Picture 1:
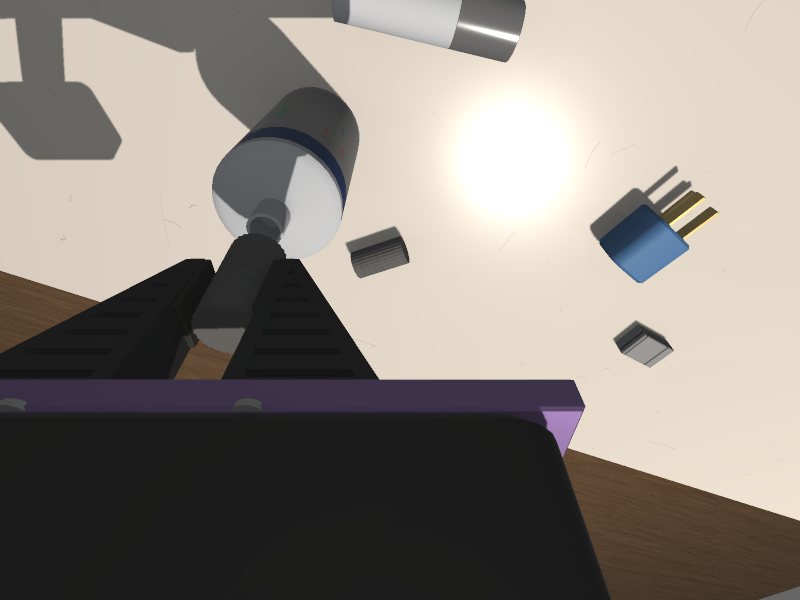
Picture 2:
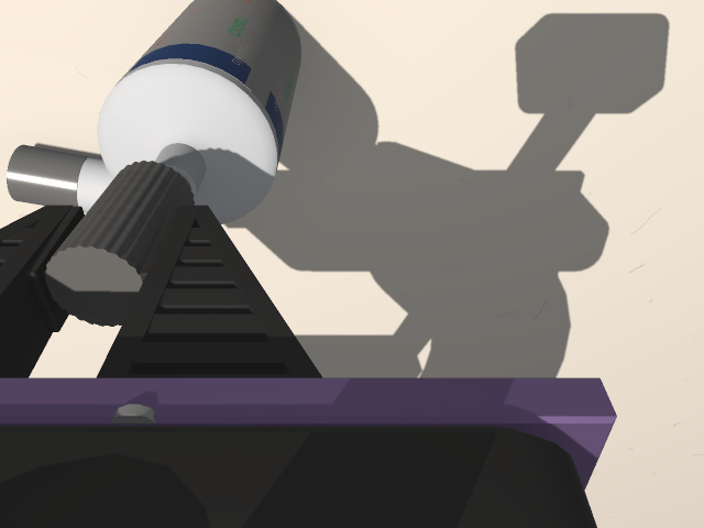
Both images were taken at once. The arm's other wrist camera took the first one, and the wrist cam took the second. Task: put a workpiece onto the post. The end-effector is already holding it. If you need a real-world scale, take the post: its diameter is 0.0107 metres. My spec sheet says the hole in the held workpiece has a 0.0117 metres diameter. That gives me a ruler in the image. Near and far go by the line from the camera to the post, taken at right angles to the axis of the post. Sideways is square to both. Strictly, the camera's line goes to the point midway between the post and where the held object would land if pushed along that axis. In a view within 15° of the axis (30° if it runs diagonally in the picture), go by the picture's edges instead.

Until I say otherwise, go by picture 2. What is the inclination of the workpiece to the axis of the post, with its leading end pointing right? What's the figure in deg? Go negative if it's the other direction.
2
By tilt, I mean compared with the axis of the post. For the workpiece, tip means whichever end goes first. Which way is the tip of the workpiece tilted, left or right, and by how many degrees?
Right, 2 degrees
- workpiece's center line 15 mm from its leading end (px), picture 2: x=128, y=238
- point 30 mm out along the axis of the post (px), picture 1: x=231, y=291
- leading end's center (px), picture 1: x=258, y=257
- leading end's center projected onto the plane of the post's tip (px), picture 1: x=267, y=240
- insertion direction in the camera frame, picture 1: [0.00, -0.61, 0.79]
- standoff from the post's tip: 9.3 mm
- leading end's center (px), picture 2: x=154, y=197
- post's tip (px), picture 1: x=264, y=230
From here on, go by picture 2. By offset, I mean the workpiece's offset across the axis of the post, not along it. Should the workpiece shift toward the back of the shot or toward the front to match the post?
Toward the back
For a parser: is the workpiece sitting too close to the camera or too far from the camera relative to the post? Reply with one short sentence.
It is too close to the camera.
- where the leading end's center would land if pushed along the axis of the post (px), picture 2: x=166, y=174
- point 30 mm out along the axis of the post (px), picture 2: x=125, y=276
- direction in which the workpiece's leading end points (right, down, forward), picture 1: [-0.03, -0.64, 0.77]
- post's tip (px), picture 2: x=170, y=188
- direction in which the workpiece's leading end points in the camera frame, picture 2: [0.03, -0.57, 0.82]
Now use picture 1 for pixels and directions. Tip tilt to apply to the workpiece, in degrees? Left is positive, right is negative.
-2°
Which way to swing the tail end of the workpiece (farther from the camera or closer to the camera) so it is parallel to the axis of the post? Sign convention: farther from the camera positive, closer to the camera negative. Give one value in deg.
-1
